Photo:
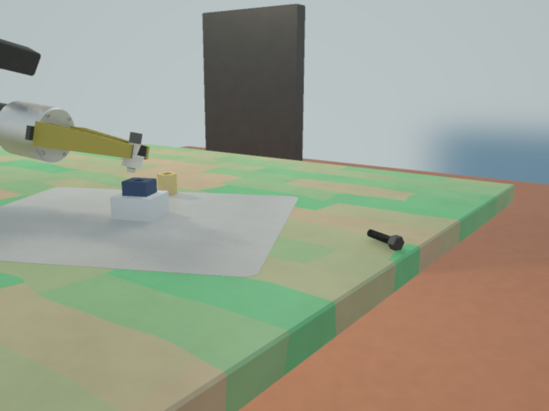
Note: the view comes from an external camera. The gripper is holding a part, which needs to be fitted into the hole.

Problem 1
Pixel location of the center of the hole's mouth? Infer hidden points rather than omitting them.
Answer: (138, 180)

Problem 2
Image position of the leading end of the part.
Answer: (130, 172)

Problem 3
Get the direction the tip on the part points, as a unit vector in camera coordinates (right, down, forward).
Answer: [-0.17, 0.98, 0.12]

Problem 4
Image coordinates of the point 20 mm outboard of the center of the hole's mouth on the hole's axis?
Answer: (137, 162)

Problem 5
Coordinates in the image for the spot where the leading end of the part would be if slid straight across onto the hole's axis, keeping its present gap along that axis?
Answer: (137, 171)

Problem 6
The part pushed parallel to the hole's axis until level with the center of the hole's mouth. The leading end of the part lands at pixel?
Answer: (131, 180)

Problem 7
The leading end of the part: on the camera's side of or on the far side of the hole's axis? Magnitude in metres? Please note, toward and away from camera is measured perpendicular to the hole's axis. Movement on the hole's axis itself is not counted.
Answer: Can't tell exactly from this view: probably between 0.0160 m to the camera's side and 0.0100 m to the far side. I'd look again from closer, or from another side.

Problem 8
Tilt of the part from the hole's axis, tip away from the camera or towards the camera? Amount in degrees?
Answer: Can't tell exactly from this view: somewhere between 9° towards and 20° away. I'd look again from closer, or from another side.

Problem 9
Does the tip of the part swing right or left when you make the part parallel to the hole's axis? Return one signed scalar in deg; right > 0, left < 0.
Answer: 11

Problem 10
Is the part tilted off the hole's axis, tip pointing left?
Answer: Yes
